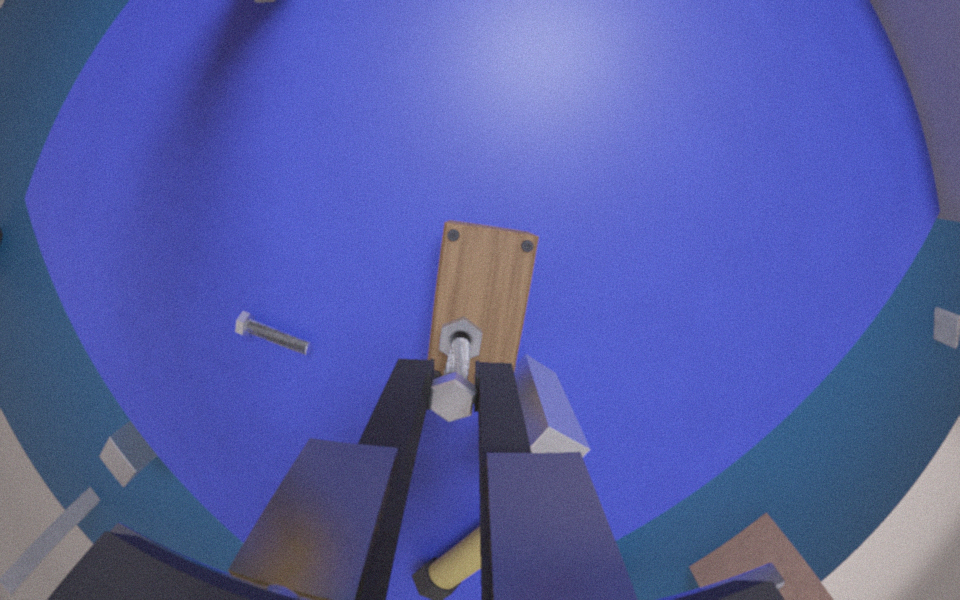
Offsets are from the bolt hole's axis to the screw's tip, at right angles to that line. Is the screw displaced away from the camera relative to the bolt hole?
Yes
